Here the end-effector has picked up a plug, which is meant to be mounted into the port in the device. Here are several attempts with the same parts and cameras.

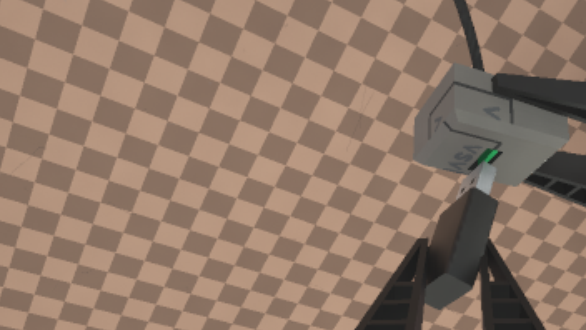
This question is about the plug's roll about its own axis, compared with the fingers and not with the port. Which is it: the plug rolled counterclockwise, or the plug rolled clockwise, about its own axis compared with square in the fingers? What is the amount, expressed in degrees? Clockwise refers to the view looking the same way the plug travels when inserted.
Clockwise, 31°
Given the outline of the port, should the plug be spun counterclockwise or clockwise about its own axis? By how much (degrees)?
Counterclockwise, 4°
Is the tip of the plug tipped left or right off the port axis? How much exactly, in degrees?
Right, 14°
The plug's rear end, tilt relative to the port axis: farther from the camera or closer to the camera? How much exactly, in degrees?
Closer, 11°
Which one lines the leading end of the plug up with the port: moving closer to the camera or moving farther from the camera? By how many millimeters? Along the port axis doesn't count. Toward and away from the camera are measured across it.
Closer, 4.4 mm
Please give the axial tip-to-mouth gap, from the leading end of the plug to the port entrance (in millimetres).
1.6 mm

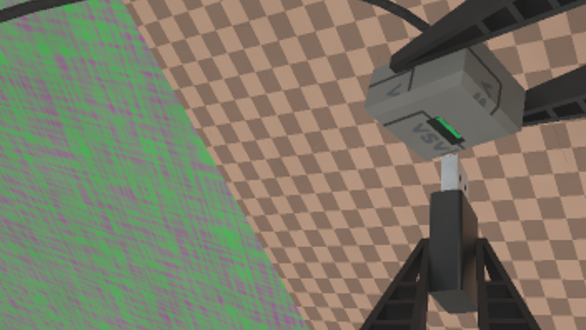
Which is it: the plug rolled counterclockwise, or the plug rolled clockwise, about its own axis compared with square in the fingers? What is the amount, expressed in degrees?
Counterclockwise, 14°
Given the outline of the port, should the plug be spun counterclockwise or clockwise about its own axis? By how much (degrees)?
Counterclockwise, 21°
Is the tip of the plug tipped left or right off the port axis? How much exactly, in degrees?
Left, 8°
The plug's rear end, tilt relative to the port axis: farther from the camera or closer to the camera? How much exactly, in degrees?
Farther, 2°
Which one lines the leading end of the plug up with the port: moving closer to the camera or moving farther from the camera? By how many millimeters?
Closer, 3.9 mm
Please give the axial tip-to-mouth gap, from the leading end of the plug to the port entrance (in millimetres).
8.1 mm

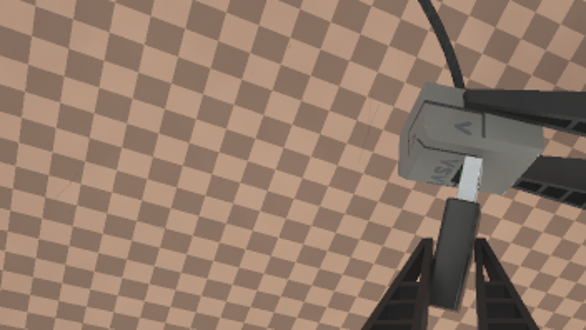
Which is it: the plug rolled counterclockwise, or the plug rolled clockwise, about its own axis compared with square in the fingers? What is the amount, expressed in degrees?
Counterclockwise, 2°
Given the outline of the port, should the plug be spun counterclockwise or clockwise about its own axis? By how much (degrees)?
Clockwise, 20°
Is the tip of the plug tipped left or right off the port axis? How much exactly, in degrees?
Right, 12°
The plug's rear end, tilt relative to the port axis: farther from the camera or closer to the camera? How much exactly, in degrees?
Farther, 15°
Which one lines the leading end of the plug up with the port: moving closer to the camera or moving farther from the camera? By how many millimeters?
Farther, 11.2 mm
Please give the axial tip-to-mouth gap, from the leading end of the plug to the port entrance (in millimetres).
3.1 mm

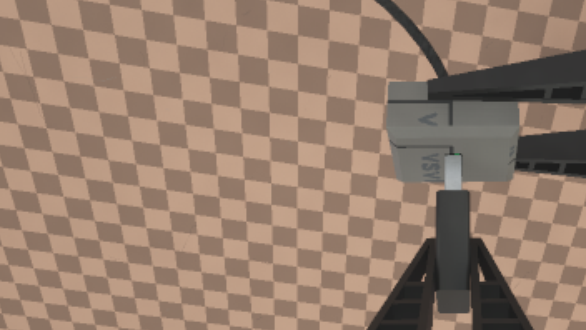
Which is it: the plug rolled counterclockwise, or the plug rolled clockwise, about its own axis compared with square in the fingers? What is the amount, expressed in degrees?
0°
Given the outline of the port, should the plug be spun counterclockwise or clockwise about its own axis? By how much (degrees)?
0°
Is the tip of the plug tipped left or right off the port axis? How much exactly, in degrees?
0°
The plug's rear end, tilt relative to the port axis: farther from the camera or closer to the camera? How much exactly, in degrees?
0°
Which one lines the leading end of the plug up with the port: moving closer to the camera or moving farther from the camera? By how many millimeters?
0.0 mm
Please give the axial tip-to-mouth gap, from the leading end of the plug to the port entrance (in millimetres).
0.2 mm

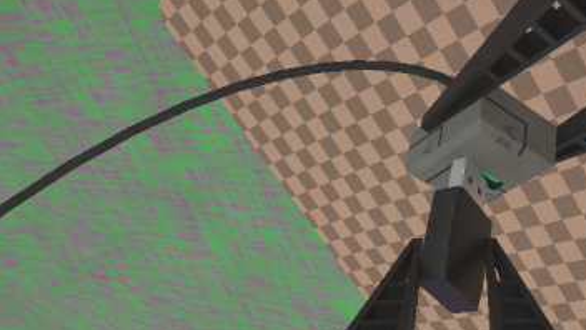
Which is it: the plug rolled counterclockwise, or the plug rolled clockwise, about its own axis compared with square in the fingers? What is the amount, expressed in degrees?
Counterclockwise, 29°
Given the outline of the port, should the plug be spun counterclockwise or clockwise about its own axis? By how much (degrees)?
Counterclockwise, 21°
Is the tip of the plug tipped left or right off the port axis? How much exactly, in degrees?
Right, 2°
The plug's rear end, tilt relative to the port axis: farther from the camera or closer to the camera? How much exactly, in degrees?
Closer, 2°
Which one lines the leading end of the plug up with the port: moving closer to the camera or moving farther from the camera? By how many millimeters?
Farther, 4.1 mm
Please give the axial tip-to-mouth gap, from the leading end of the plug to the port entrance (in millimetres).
0.9 mm

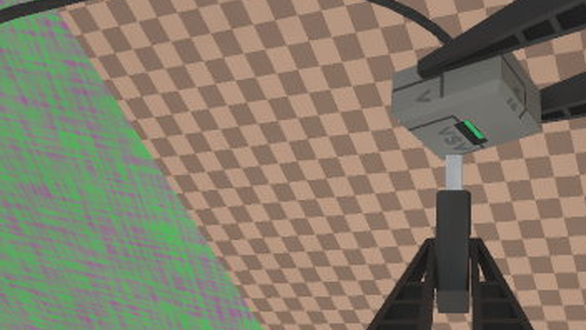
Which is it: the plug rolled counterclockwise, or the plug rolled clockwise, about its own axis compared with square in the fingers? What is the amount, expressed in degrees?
0°
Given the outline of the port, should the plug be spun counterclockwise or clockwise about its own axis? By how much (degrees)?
Counterclockwise, 28°
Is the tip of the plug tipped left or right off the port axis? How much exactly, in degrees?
0°
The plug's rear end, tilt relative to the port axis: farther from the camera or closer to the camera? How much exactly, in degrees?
0°
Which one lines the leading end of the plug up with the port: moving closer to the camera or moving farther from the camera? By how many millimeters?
Farther, 1.6 mm
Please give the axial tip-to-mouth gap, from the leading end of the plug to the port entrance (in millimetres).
11.6 mm

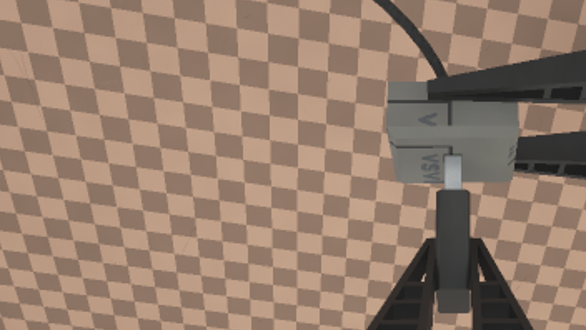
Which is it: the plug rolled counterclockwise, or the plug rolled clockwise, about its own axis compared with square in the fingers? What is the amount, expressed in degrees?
0°
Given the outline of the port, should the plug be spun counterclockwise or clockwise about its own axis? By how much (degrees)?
0°
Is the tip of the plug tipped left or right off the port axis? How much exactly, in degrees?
0°
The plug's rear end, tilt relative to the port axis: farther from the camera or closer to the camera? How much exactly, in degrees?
0°
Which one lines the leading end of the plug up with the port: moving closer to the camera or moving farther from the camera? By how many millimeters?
Farther, 0.1 mm
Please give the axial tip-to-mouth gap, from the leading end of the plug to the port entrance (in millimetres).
0.2 mm

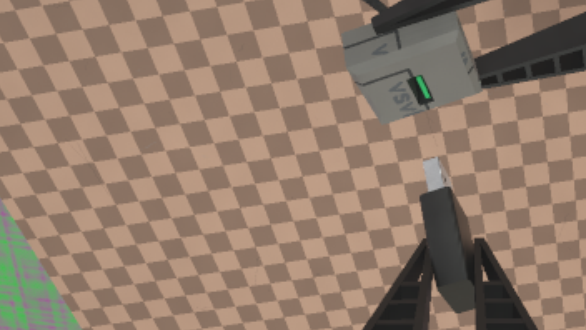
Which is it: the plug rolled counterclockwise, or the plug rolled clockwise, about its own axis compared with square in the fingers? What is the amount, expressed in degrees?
Counterclockwise, 15°
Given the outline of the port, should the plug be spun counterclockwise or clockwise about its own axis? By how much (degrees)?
0°
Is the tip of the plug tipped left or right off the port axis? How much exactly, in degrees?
0°
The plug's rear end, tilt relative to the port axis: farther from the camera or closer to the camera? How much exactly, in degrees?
0°
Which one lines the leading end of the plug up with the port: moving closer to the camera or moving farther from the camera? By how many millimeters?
Closer, 0.1 mm
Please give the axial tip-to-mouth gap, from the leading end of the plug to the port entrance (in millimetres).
29.6 mm
